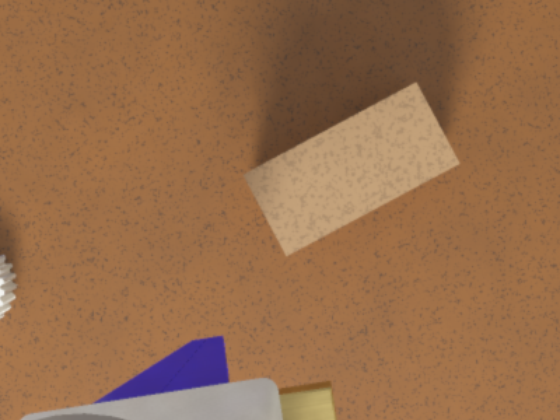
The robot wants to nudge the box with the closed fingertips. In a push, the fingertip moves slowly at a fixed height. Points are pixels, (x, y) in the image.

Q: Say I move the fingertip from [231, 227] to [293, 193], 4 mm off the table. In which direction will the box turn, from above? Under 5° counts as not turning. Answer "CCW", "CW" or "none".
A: none
